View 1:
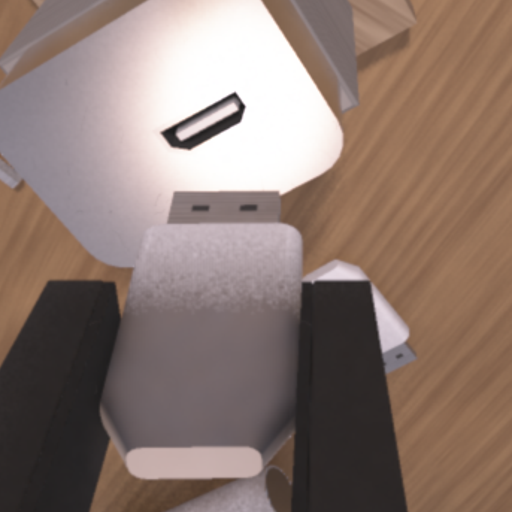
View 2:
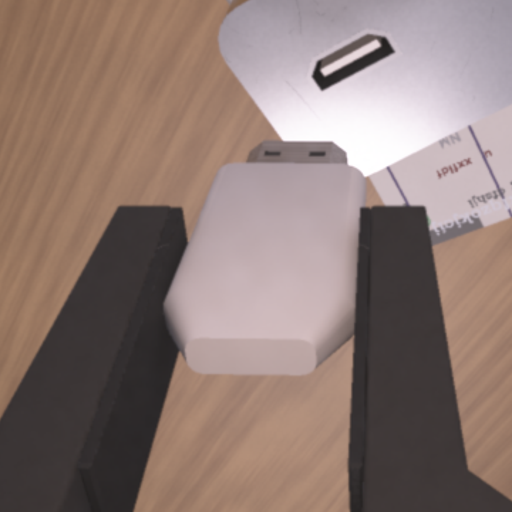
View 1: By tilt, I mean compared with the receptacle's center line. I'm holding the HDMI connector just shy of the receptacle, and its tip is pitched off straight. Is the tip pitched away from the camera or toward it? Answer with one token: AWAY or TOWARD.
TOWARD

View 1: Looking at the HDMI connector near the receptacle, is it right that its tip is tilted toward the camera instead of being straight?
Yes

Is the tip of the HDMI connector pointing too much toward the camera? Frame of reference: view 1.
Yes

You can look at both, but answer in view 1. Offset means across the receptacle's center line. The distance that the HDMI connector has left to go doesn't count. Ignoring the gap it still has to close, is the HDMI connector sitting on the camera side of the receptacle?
Yes

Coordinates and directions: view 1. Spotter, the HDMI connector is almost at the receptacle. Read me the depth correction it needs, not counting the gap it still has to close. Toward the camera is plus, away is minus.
-3.6 mm

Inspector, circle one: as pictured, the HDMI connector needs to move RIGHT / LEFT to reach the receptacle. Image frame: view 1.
Left

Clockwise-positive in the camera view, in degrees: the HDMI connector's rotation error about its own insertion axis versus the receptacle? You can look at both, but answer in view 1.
30°

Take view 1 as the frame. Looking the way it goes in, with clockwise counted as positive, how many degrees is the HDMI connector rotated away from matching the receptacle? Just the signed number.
+30
